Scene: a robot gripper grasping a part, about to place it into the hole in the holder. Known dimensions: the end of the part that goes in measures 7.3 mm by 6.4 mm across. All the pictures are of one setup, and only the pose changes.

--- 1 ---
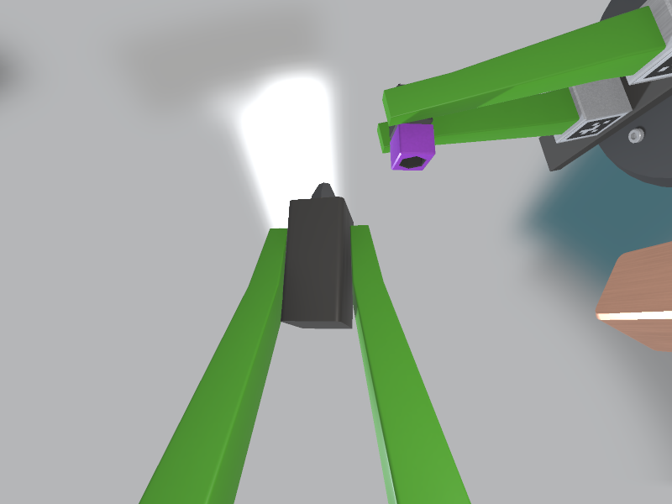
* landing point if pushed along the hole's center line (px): (324, 151)
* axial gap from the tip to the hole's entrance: 10 mm

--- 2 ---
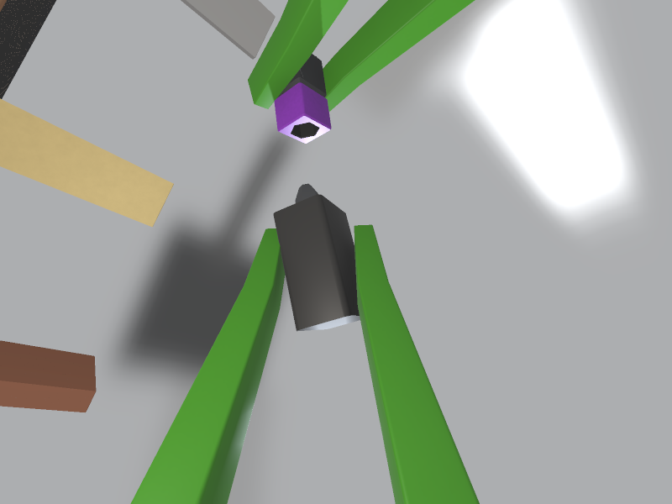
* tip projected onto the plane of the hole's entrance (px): (298, 134)
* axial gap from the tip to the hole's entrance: 16 mm

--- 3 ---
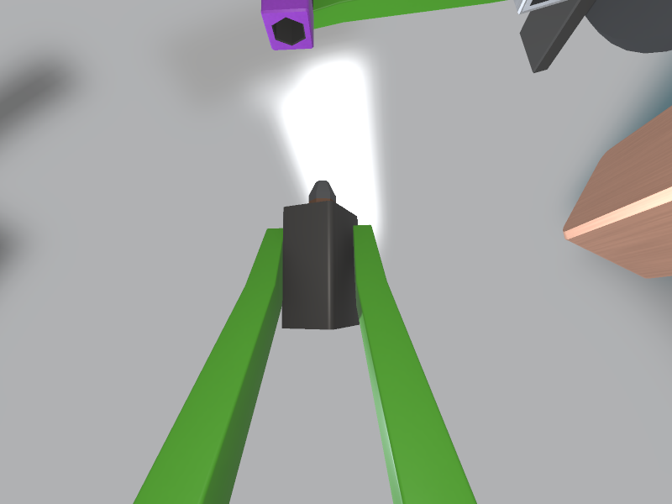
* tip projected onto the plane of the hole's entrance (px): (320, 79)
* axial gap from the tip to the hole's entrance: 31 mm

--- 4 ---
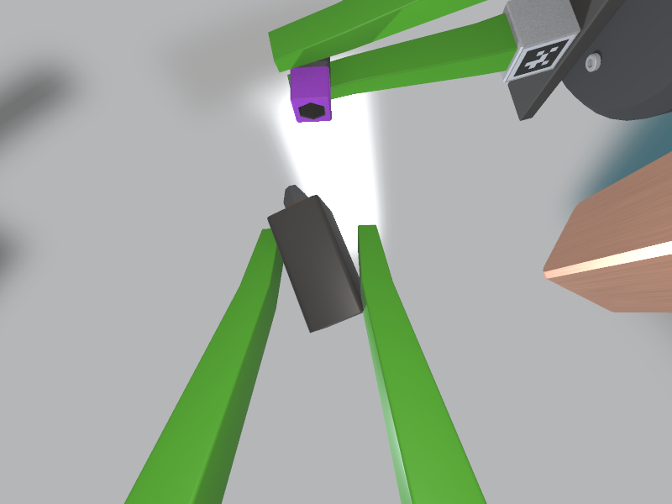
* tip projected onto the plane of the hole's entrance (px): (290, 112)
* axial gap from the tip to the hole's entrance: 23 mm

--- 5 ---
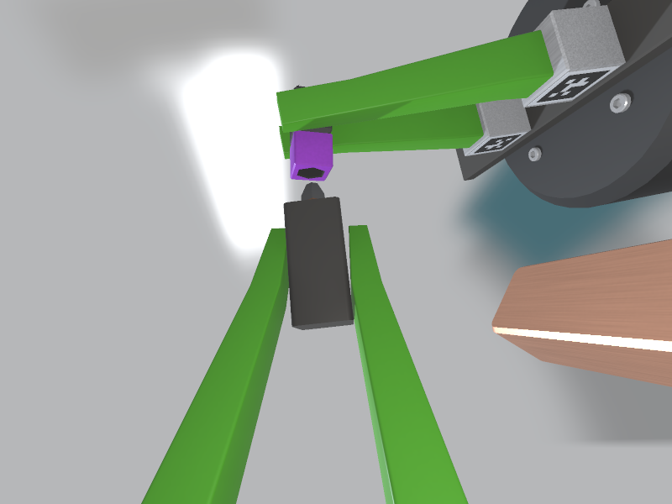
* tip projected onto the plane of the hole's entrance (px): (311, 170)
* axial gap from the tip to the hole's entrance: 4 mm

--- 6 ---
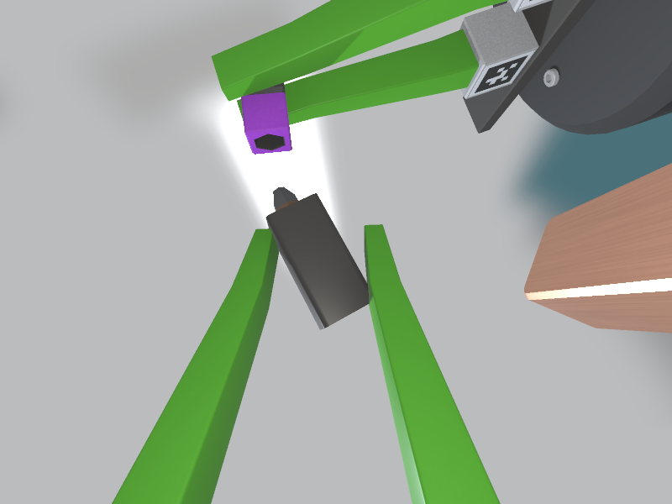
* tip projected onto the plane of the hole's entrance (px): (274, 158)
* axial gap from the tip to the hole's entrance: 9 mm

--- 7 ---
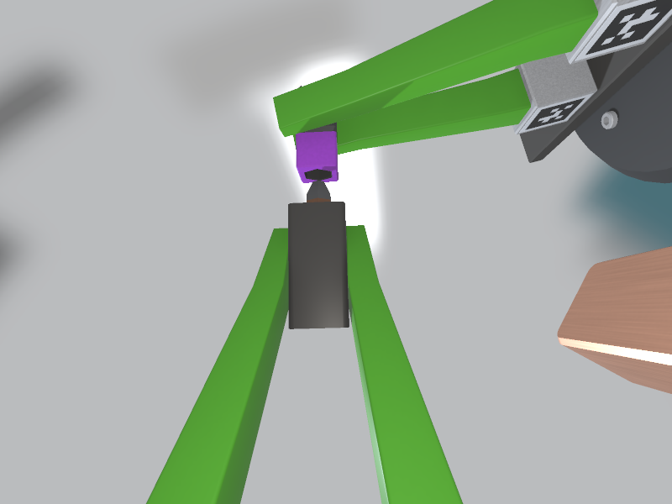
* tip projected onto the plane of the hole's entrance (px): (318, 175)
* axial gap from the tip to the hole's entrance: 2 mm

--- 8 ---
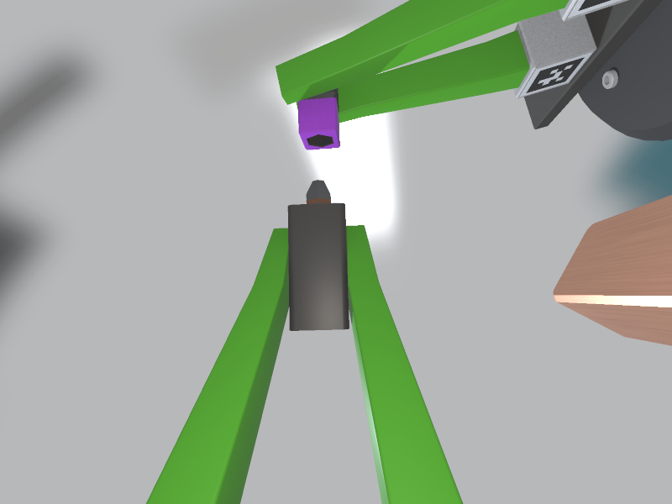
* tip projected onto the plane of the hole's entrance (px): (317, 134)
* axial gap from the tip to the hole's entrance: 14 mm
